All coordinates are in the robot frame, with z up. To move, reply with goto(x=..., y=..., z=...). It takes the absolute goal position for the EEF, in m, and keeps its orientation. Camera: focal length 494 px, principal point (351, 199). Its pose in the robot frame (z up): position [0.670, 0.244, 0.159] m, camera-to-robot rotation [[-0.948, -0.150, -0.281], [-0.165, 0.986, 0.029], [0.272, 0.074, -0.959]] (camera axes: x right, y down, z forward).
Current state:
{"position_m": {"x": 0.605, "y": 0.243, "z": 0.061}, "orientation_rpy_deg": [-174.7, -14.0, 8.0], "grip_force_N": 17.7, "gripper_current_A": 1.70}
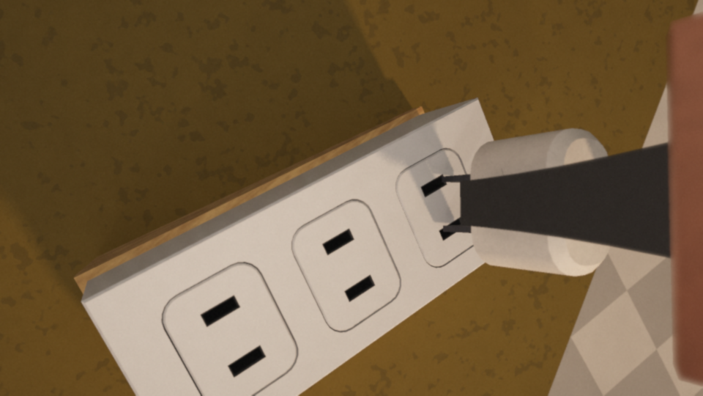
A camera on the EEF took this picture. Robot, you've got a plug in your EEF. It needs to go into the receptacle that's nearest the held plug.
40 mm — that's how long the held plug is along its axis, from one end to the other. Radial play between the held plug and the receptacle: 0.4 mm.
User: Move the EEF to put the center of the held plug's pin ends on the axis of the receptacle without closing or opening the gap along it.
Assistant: goto(x=0.606, y=0.244, z=0.061)
